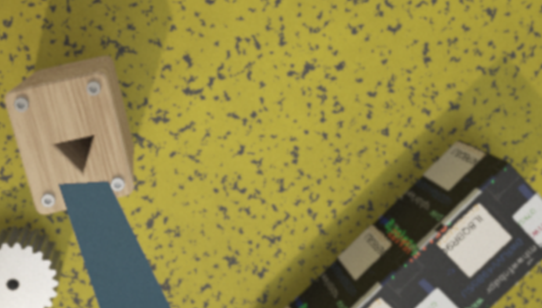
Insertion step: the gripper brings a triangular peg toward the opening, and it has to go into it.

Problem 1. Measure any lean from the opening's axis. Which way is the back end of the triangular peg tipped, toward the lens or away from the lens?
Away from the lens
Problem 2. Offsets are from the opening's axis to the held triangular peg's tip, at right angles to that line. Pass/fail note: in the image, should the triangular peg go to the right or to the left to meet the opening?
To the left
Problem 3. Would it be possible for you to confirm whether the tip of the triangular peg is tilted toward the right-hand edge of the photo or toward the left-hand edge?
It is tilted toward the left-hand edge.
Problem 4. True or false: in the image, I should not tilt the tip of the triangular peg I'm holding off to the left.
True
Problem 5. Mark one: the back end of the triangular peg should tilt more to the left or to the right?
left
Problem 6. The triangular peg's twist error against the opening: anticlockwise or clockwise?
The twist error is clockwise.
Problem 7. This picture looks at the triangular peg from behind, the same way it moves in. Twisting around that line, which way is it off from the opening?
Clockwise.
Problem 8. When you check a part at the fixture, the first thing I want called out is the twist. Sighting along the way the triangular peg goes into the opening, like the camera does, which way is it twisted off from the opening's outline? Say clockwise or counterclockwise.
clockwise
